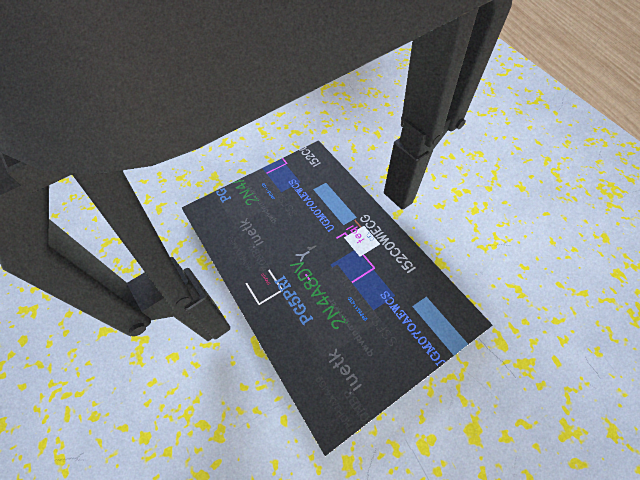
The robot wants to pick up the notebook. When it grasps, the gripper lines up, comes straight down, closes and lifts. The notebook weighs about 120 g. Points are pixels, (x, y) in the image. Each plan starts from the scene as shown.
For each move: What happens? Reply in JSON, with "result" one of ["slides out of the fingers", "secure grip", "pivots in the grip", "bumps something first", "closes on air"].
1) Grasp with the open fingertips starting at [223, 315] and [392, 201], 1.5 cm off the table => {"result": "closes on air"}
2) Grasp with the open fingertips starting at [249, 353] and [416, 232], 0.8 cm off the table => {"result": "secure grip"}
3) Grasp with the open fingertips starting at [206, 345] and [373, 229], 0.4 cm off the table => {"result": "bumps something first"}
